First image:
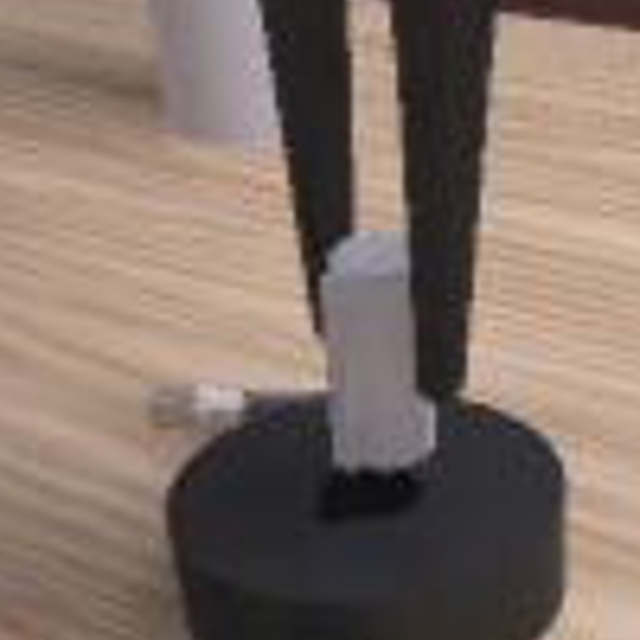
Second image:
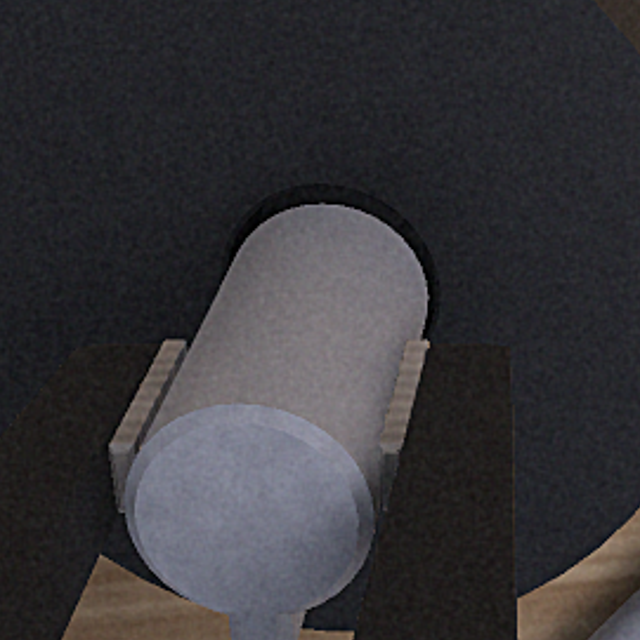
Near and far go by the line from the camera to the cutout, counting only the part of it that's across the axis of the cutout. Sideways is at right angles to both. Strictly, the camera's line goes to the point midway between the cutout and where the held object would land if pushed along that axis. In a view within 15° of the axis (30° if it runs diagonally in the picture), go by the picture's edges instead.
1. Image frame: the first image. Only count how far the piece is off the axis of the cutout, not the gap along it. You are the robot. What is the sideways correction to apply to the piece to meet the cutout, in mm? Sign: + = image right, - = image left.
-4.1 mm
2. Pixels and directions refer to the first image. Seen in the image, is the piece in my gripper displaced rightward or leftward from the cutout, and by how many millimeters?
Rightward, 4.1 mm
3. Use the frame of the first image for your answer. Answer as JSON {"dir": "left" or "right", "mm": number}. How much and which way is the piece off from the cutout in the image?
{"dir": "right", "mm": 4.1}
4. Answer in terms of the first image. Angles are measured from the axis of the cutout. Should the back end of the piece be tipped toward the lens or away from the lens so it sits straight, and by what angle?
Away from the lens, 4.7°
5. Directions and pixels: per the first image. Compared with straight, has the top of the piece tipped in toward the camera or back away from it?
It has tipped 4.7 degrees in toward the camera.
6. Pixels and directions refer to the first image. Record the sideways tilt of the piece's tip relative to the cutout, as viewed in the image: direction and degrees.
Left, 1.8°
